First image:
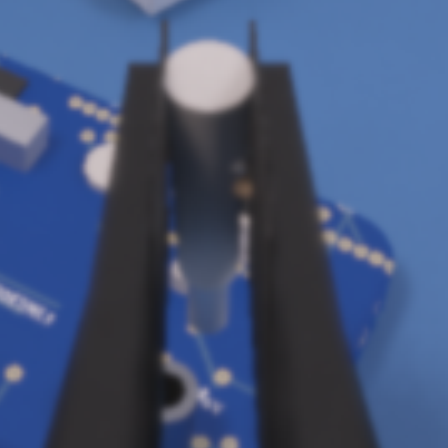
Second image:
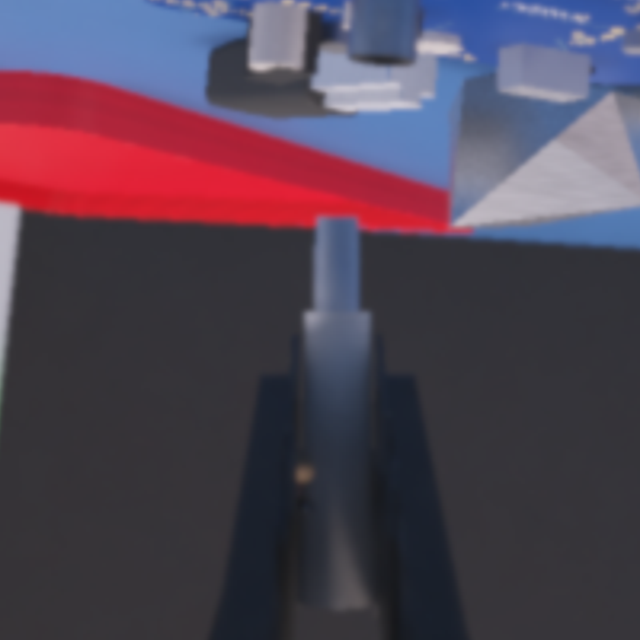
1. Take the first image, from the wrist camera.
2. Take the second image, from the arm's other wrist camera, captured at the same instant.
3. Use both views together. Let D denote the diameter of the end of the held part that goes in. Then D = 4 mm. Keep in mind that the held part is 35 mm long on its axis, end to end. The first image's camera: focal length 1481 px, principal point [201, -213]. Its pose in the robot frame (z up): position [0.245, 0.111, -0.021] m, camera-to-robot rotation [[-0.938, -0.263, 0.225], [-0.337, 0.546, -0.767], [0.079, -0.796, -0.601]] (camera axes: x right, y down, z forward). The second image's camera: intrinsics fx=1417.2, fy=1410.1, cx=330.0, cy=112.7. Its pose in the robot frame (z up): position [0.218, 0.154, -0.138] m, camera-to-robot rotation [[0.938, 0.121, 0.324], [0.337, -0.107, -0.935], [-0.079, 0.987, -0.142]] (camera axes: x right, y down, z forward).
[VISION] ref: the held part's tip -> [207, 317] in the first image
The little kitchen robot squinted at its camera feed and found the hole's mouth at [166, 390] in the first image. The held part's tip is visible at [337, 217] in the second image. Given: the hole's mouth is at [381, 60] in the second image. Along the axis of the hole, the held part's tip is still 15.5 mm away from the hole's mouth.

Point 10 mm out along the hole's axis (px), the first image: [172, 334]
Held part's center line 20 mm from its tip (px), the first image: [208, 186]
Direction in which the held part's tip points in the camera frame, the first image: [0.00, 0.79, 0.61]
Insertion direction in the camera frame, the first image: [-0.08, 0.80, 0.60]
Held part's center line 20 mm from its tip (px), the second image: [337, 436]
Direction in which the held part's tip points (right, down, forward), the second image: [0.00, -0.99, 0.15]
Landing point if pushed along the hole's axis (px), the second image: [350, 55]
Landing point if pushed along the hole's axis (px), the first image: [195, 404]
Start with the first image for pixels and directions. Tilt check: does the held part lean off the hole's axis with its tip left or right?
Right
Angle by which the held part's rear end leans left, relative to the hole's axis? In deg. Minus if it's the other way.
4
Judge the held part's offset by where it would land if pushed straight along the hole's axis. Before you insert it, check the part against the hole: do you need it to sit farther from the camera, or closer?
Farther
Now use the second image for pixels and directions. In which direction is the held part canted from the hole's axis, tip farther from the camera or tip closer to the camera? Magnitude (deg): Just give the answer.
0°
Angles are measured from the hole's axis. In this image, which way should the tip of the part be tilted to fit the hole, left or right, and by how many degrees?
Right, 5 degrees
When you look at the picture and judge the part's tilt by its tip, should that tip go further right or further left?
The tip should go further right.
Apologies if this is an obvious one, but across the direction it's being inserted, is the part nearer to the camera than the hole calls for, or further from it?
nearer
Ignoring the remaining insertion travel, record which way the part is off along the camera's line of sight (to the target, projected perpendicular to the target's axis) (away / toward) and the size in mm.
Toward, 1.5 mm
